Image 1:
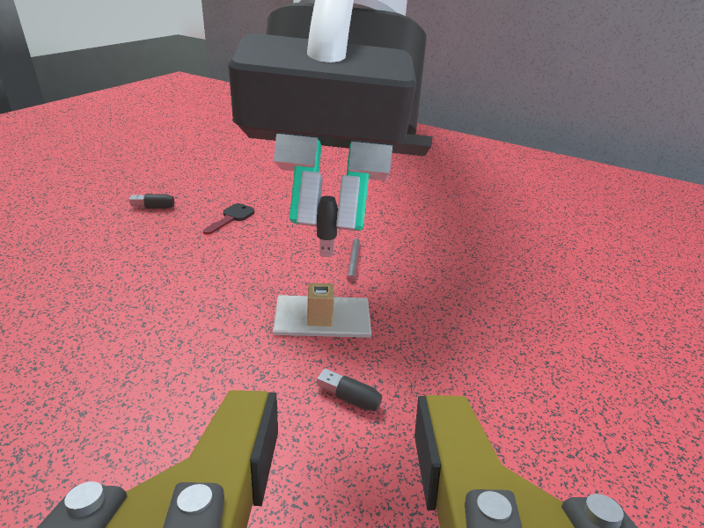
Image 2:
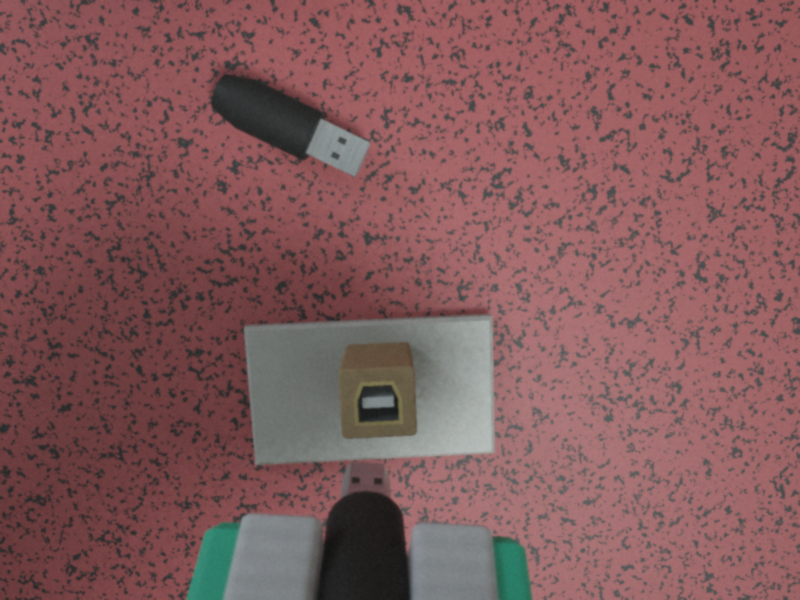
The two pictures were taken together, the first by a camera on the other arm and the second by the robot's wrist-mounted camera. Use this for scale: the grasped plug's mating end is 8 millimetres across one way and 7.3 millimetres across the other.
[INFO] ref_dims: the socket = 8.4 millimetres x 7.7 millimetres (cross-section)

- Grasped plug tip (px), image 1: (326, 254)
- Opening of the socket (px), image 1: (321, 290)
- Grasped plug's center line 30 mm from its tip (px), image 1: (327, 206)
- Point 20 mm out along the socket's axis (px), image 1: (322, 263)
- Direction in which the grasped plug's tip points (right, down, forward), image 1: [-0.05, 0.87, 0.49]
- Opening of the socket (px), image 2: (378, 403)
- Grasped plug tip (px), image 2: (365, 481)
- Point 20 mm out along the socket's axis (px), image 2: (377, 442)
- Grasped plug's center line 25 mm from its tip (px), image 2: (364, 591)
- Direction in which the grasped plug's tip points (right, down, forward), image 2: [-0.05, -0.25, 0.97]
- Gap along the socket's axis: 22.3 mm
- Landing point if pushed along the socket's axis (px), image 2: (368, 430)
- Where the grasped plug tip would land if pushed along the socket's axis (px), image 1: (324, 284)

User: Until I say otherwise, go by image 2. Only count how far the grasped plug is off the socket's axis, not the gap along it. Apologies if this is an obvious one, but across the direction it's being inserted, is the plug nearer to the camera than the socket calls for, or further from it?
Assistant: further

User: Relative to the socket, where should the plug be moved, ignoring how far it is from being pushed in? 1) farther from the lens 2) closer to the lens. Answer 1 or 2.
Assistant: 2

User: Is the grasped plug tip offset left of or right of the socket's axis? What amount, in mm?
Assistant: Left, 1.6 mm

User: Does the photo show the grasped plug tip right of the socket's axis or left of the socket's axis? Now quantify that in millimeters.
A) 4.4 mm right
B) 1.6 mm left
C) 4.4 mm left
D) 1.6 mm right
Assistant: B

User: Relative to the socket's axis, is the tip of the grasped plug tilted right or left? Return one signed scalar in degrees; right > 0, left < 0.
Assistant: -1

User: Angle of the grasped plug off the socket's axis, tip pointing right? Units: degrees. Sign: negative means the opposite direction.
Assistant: -1

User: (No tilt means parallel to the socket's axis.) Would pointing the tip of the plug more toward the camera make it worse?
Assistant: Yes

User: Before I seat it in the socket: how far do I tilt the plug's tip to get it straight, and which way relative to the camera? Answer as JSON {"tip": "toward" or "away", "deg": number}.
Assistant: {"tip": "away", "deg": 5}

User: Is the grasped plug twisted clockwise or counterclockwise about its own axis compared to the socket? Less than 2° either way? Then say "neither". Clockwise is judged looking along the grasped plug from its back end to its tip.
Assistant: Clockwise

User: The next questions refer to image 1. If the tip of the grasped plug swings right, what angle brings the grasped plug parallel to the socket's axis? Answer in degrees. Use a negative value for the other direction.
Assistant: -1
